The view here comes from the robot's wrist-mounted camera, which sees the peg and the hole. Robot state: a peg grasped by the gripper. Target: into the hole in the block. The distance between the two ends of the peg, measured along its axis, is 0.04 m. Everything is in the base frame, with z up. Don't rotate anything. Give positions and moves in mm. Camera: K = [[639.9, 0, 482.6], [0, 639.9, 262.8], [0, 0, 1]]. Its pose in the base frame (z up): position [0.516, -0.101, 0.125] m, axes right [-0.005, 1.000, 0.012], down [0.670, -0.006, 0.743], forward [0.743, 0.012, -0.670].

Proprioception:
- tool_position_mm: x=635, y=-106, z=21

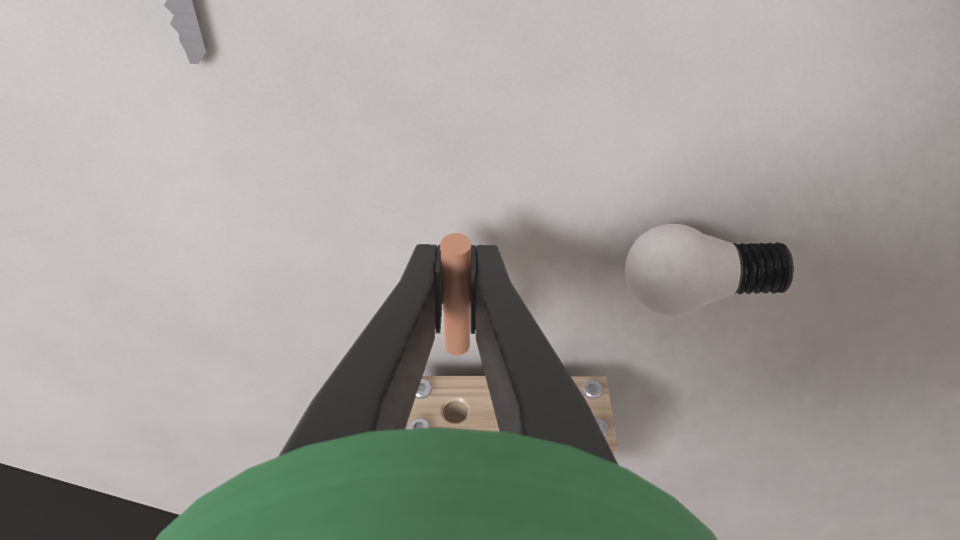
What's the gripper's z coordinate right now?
21
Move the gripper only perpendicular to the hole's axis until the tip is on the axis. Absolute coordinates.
x=635, y=-107, z=19
